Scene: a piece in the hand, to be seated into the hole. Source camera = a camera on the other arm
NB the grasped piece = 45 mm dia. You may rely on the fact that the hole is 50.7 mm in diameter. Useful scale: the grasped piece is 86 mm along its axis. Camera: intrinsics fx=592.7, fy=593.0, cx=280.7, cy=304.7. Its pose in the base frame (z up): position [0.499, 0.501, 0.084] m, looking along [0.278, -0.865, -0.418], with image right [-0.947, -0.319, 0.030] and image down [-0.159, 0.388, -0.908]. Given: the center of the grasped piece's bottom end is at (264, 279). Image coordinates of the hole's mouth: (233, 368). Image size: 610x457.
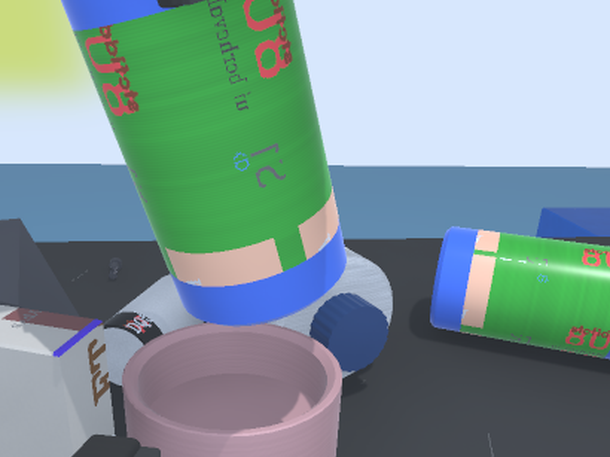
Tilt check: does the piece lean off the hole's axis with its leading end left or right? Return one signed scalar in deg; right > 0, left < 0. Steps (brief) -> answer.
Leading end at (264, 279)
50 mm back along its center line: (207, 91)
If it were straight, that would be at (268, 79)
The difference has a component of 60.1 px left
At about 4.42 px/mm, that's 60.1 / 4.42 = 13.6 mm
Its rear end leans asin(13.6 / 50) = 16° that way, so its leading end points right
Final answer: 16

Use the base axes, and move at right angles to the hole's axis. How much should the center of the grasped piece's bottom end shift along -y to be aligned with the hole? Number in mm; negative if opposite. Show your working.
Move right ≈ -8.1 mm, along [-0.93, -0.36, 0.00]
Move farther from the camera ≈ -8.6 mm, along [0.36, -0.93, 0.00]
y: -8.1 × -0.36 + -8.6 × -0.93 = 10.9 mm
Final answer: -10.9

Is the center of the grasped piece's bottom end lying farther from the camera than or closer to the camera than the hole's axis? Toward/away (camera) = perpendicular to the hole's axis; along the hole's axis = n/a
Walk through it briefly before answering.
Leading end at (264, 279), hole at (233, 368)
Gap along the axis ≈ 22.3 mm
Pushed straight in, it lands at (263, 352)
Its miss has a component of 15.7 px farther from the camera
Scale that way ≈ 1.83 px/mm
Offset = 15.7 / 1.83 = 8.6 mm
Final answer: farther

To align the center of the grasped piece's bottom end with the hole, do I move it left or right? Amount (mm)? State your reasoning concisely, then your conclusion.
Leading end at (264, 279), hole at (233, 368)
Gap along the axis ≈ 22.3 mm
Pushed straight in, it lands at (263, 352)
Its miss has a component of 29.4 px right
Scale that way ≈ 3.63 px/mm
Offset = 29.4 / 3.63 = 8.1 mm
Final answer: left, 8.1 mm

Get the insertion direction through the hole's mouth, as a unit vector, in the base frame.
[0.00, 0.00, -1.00]

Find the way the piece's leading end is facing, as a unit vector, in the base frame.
[-0.21, -0.22, -0.95]

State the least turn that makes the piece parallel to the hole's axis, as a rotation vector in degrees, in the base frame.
[13, -12, 0]

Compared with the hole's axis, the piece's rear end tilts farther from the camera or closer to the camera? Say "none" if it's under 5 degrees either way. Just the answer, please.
closer

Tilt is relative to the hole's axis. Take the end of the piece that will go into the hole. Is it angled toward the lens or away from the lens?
Away from the lens

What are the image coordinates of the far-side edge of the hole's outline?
(235, 325)

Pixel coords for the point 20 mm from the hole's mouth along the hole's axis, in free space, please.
(233, 300)

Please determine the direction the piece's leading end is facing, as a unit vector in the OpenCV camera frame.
[0.24, 0.81, 0.53]

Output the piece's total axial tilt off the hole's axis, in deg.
18 degrees
